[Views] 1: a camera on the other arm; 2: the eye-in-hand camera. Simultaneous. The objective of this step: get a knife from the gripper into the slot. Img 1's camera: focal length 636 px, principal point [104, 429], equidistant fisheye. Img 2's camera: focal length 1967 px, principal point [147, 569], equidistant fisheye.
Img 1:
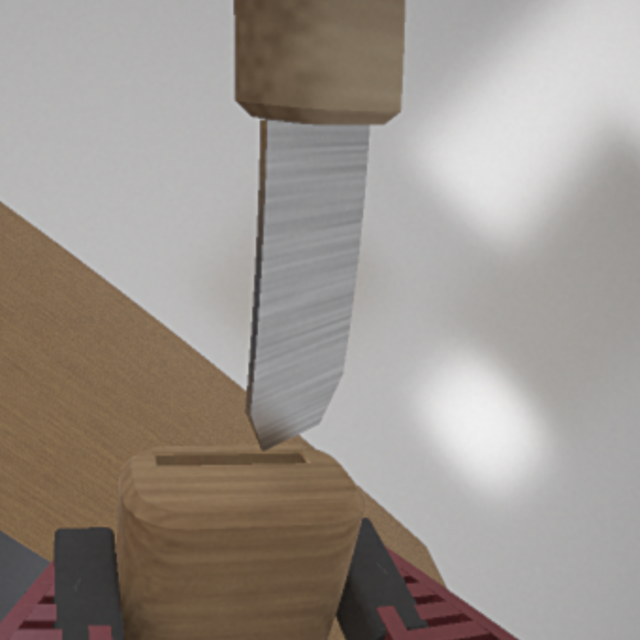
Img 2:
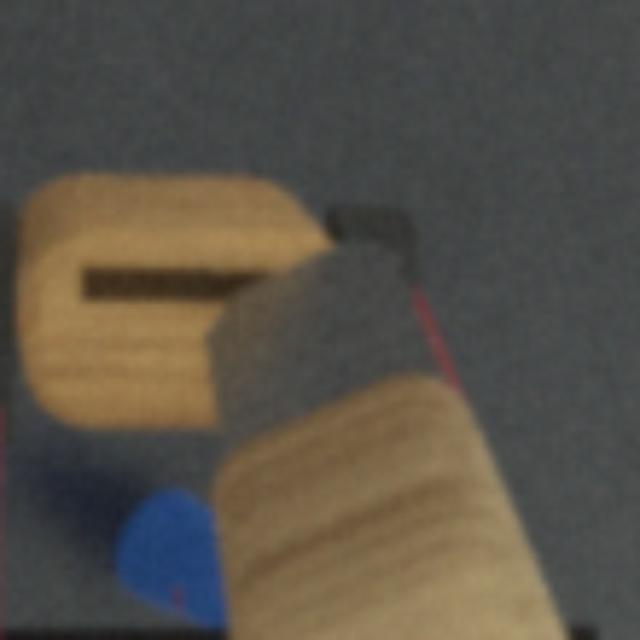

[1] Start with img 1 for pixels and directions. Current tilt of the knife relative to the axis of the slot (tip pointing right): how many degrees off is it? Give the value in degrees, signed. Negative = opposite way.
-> 1

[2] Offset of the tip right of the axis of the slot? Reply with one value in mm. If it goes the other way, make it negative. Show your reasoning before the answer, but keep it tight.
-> Tip at [291, 436], slot at [232, 457]
Gap along the axis ≈ 2.1 mm
Pushed straight in, it lands at [289, 448]
Its miss has a component of 55.3 px right
Scale that way ≈ 6.48 px/mm
Offset = 55.3 / 6.48 = 8.5 mm
Final answer: 8.5

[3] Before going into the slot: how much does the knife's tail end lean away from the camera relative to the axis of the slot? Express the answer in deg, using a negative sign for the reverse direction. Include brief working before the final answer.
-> If it were straight, the knife would be seen about 65° from end-on
It's seen about 57° from end-on
Its tail end leans 65 - 57 = 8° closer to the camera, so its tip points farther from the camera
Final answer: -8

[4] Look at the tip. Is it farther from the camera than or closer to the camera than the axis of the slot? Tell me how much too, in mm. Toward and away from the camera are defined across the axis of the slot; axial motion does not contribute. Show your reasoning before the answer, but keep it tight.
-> Img 1: tip at [291, 436], slot at [232, 457]
Img 2: tip at [291, 268], slot at [191, 286]
Let g be the gap along the axis, d the offset away from img 1's camera, and s the offset to the right in img 1
s ≈ 8.5 mm
In img 1 it looks 4.3 mm out along the axis: 0.89 g + 0.46 d - 0.02 s = 4.3
In img 2 it looks 3.0 mm out along the axis: 0.27 g - 0.64 d + 0.72 s = 3.0
Solving: g = 2.1 mm, d = 5.7 mm
Final answer: Farther, 5.7 mm

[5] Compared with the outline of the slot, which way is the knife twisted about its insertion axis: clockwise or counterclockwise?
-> It's twisted counterclockwise.

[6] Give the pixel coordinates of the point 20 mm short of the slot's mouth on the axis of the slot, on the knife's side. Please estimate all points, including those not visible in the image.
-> [246, 328]

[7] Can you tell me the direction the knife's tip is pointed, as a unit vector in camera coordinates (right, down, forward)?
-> [0.04, 0.84, 0.54]

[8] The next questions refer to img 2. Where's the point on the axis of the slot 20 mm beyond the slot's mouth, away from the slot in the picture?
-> [218, 338]

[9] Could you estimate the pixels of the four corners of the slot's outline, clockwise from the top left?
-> [80, 268], [302, 271], [300, 305], [79, 302]

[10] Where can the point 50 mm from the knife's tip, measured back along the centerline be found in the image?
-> [354, 489]

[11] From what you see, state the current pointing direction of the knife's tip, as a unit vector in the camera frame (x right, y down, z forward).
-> [-0.03, -0.49, 0.87]

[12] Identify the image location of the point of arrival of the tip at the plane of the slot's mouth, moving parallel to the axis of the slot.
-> [288, 263]
